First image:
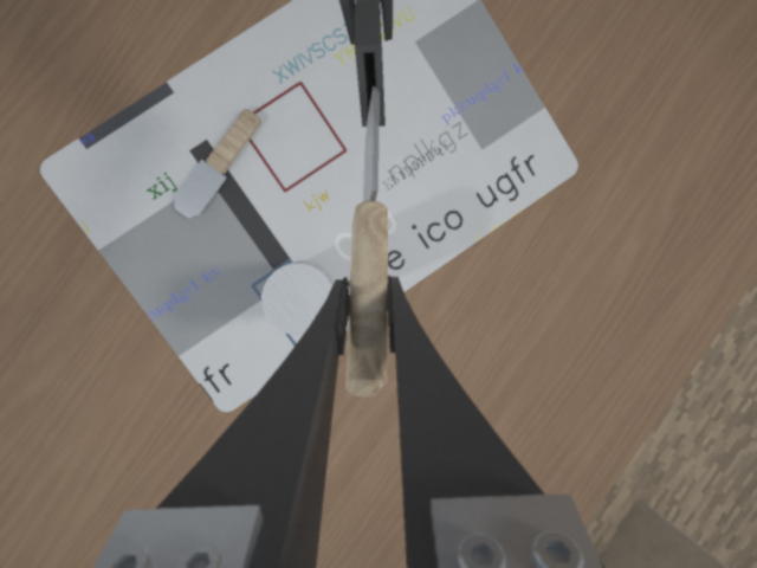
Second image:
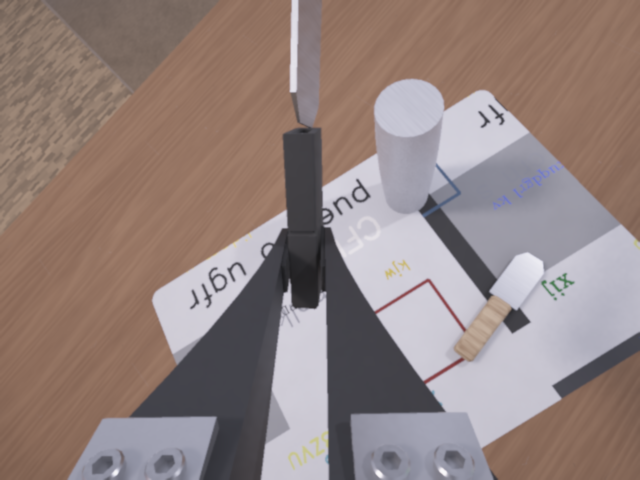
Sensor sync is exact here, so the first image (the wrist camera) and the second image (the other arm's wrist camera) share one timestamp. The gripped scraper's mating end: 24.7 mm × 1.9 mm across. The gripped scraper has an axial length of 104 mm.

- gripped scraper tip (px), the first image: (372, 101)
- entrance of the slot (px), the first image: (371, 89)
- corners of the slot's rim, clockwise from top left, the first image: (363, 53), (374, 53), (378, 120), (368, 121)
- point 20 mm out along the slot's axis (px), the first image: (372, 125)
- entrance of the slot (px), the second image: (304, 130)
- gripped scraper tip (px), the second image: (305, 125)
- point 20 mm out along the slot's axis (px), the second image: (301, 62)
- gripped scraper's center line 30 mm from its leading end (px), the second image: (307, 28)
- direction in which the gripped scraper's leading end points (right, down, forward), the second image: [-0.03, 0.99, 0.16]
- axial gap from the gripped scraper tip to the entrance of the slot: 1.3 mm
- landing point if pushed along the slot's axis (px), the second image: (305, 129)
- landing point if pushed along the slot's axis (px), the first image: (372, 99)

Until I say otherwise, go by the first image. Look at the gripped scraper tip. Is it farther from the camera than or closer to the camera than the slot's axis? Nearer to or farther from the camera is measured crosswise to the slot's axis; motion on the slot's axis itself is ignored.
farther

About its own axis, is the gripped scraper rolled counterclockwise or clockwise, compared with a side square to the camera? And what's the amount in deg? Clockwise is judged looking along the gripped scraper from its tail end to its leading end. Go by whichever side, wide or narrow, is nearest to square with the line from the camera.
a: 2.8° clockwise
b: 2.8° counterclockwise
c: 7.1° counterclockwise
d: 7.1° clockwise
d

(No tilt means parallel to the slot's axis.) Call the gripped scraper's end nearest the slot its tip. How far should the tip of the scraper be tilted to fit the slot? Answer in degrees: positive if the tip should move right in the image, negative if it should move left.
-1.9°

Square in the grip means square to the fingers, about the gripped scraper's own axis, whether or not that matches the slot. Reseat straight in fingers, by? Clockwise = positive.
-11.4°

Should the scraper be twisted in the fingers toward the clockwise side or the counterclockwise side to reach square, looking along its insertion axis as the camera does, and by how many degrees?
the counterclockwise side, 11.4 degrees

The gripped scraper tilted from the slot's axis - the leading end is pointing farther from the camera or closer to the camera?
closer

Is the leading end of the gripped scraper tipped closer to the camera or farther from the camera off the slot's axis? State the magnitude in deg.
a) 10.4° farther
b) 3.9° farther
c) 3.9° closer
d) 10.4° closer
d

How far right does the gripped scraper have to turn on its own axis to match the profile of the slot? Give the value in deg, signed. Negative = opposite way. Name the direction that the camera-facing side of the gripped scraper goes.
-11.6

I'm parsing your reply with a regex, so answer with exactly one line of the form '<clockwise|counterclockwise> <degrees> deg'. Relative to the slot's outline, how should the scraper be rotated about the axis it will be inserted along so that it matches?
counterclockwise 11.6 deg

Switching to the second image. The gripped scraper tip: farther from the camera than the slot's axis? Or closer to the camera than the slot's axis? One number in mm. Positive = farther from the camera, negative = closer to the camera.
3.9

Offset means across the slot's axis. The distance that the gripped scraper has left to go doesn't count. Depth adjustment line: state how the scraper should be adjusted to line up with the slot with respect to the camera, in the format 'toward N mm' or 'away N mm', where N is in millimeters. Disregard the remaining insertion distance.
toward 3.9 mm
